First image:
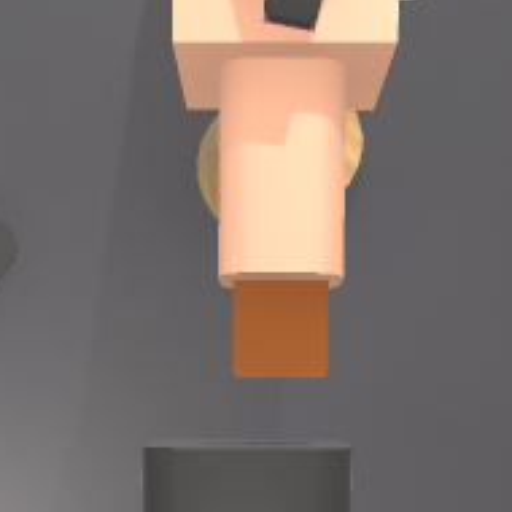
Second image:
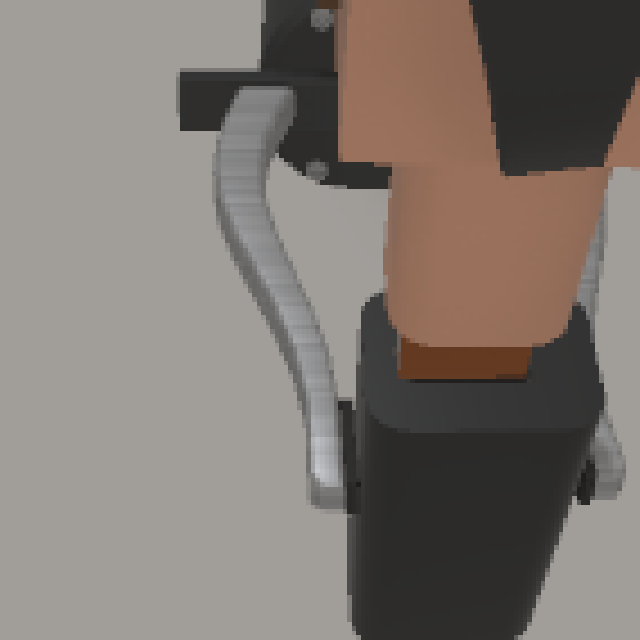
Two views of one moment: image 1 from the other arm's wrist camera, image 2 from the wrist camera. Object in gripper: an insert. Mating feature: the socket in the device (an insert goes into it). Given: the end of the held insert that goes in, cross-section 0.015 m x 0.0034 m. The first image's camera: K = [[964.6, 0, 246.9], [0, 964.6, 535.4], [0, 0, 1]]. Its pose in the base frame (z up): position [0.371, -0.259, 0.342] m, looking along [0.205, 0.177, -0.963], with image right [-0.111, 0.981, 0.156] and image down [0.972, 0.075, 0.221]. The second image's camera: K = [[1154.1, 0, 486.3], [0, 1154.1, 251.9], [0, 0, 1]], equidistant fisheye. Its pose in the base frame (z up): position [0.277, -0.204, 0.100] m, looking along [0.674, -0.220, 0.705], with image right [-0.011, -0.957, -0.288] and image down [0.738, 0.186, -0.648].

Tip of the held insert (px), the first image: (279, 376)
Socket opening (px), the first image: (258, 443)
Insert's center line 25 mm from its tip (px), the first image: (281, 217)
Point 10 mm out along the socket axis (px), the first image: (258, 377)
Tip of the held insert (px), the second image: (459, 366)
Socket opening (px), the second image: (470, 368)
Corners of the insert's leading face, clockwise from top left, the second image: (398, 355), (518, 354), (521, 377), (399, 378)
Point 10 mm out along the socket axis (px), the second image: (480, 316)
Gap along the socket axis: 0.0103 m
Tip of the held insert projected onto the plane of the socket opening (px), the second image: (451, 418)
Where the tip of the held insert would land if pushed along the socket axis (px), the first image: (278, 440)
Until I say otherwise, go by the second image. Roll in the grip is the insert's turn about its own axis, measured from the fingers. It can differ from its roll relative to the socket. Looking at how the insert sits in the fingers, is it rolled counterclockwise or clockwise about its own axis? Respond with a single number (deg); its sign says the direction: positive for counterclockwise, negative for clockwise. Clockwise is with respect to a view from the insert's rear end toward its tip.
0
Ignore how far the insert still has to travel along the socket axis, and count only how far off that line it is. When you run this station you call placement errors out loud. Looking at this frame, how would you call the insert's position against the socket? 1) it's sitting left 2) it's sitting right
1
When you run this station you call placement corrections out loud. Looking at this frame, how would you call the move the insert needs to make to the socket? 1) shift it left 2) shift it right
2
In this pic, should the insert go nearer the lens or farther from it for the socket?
Farther
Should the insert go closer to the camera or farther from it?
Farther
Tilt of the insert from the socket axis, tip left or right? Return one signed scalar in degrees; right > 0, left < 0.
-1
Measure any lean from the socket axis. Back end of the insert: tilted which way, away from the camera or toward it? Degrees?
Toward the camera, 3°
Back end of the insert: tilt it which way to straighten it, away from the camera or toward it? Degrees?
Away from the camera, 3°
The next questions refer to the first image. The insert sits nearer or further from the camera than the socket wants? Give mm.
Further, 8.1 mm.
